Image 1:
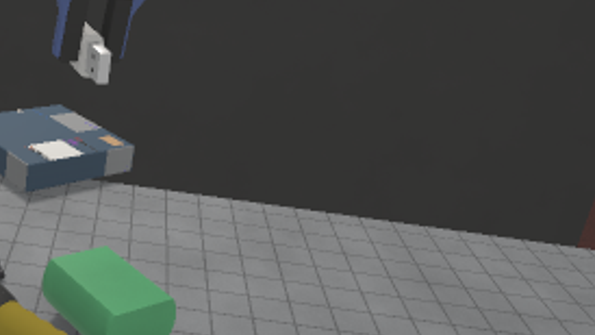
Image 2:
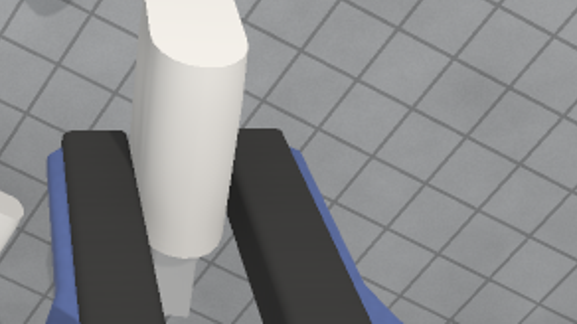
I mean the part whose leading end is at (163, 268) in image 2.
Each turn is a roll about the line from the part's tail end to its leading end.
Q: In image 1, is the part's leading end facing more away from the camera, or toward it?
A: toward
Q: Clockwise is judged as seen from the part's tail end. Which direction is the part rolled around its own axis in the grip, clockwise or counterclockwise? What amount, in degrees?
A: clockwise, 6°
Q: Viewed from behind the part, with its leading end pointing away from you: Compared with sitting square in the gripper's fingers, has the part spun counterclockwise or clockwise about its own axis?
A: clockwise
